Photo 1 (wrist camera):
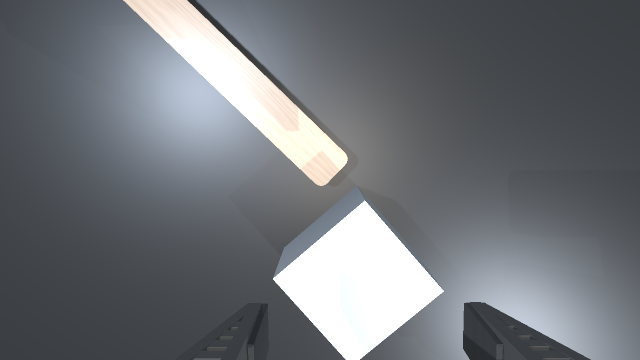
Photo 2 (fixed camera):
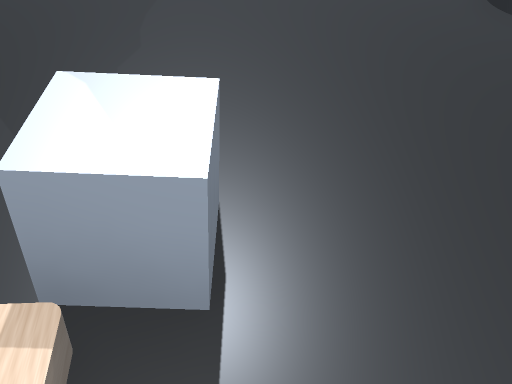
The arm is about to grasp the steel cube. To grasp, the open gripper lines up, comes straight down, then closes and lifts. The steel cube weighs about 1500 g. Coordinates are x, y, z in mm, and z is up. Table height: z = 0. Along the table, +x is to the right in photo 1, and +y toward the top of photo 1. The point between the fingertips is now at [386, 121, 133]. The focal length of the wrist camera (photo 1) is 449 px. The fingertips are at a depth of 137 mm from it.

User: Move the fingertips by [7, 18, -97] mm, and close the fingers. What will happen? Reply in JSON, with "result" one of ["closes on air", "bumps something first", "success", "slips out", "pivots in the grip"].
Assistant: {"result": "slips out"}
